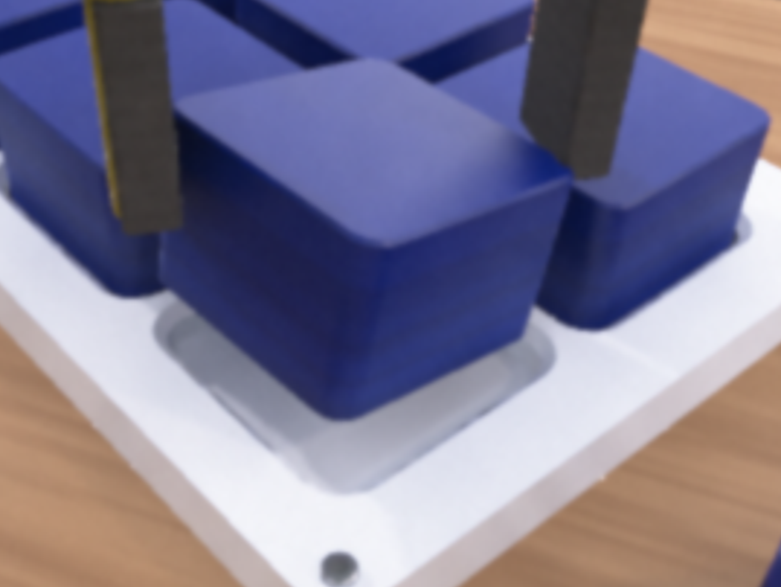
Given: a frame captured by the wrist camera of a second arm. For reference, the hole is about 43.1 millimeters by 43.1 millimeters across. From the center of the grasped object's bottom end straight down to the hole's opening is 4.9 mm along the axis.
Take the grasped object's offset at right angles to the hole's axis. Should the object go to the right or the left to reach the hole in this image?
The right

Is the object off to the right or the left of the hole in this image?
The left

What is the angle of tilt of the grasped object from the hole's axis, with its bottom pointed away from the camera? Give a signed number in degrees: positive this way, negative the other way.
-7

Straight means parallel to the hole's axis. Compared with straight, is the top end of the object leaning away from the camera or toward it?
Away

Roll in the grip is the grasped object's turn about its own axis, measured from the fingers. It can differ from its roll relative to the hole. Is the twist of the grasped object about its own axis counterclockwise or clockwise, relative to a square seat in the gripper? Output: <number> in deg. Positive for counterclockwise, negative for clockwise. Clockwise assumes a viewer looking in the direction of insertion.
29
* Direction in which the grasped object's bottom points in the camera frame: [-0.16, 0.79, 0.59]
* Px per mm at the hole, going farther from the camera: 4.6
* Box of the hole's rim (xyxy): [152, 216, 558, 498]
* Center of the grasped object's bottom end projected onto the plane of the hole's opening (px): (342, 329)
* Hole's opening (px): (353, 338)

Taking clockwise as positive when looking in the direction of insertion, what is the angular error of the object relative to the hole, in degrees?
-2°

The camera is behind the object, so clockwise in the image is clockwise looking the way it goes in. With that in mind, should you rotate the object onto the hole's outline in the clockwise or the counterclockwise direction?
Rotate it in the clockwise direction.
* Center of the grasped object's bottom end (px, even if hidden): (343, 305)
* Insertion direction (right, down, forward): [-0.03, 0.72, 0.69]

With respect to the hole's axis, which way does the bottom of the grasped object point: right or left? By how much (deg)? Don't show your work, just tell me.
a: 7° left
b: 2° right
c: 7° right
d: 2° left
a

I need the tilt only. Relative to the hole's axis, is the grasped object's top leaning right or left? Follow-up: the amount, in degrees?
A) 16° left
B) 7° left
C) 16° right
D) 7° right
D
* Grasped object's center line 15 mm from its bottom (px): (360, 217)

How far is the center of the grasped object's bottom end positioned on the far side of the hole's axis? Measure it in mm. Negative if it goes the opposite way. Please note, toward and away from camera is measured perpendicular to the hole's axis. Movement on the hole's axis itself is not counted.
1.9

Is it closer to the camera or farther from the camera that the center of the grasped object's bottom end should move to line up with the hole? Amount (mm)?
1.9 mm closer
